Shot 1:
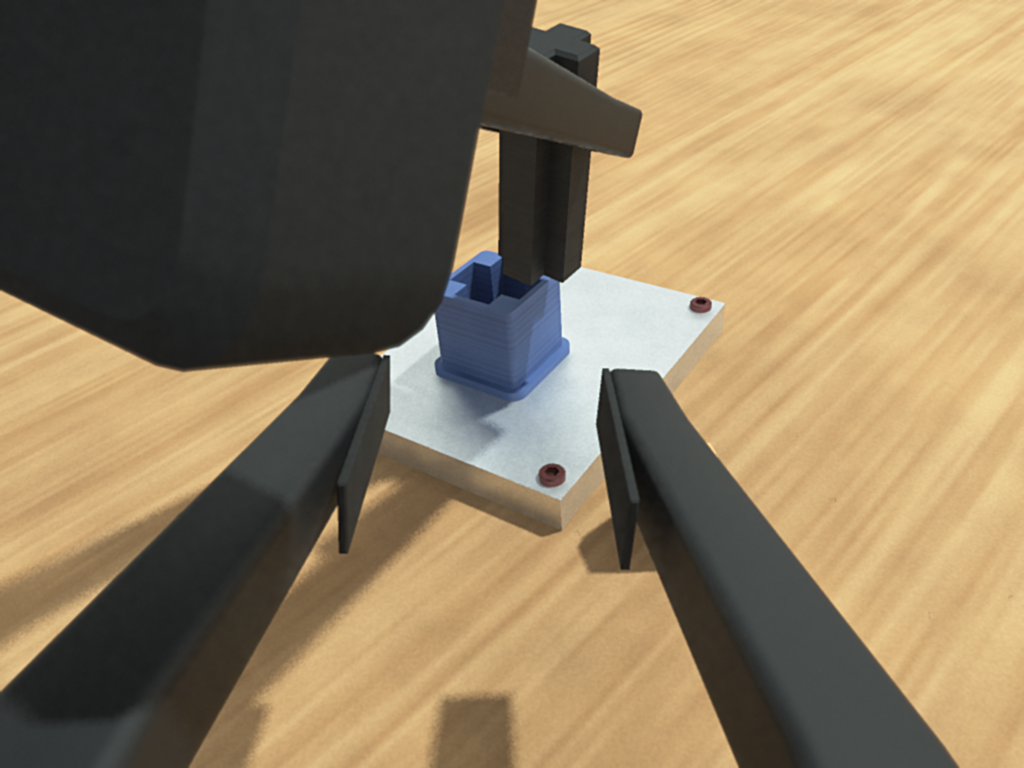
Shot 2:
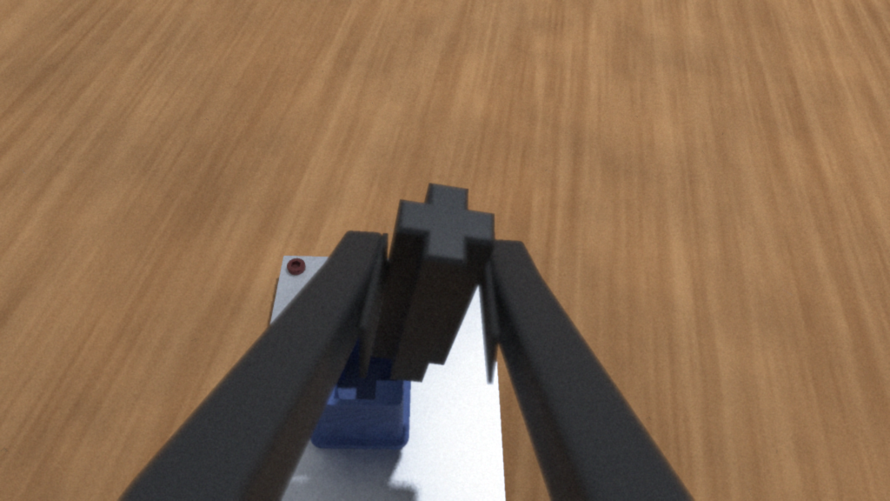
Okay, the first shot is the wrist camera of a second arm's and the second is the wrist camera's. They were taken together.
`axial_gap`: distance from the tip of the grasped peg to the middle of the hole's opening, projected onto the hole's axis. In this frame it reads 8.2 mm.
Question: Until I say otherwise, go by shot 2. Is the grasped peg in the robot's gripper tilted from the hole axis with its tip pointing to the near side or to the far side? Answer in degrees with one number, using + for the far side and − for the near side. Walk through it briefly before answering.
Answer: Tip at (408, 348)
50 mm back along its center line: (442, 238)
If it were straight, that would be at (409, 227)
The difference has a component of 10.9 px to the near side
At about 3.78 px/mm, that's 10.9 / 3.78 = 2.9 mm
Its tail end leans asin(2.9 / 50) = 3° that way, so its tip points to the far side
So: 3
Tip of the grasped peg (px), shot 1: (539, 264)
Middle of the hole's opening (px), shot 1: (495, 280)
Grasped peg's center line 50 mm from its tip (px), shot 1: (548, 68)
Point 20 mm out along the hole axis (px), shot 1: (489, 210)
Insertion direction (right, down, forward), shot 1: [0.07, 0.80, 0.59]
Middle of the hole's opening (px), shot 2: (357, 361)
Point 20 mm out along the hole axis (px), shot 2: (353, 323)
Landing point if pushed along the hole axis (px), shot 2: (408, 362)
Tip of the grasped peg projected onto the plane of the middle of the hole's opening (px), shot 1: (540, 292)

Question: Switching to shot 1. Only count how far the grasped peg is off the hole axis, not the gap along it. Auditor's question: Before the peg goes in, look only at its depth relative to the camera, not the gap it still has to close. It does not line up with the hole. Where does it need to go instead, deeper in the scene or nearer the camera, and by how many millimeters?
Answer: Deeper in the scene, 8.1 mm

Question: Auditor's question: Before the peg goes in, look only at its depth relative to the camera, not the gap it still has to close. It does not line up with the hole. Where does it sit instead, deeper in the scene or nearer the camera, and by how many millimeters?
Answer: Nearer the camera, 8.1 mm
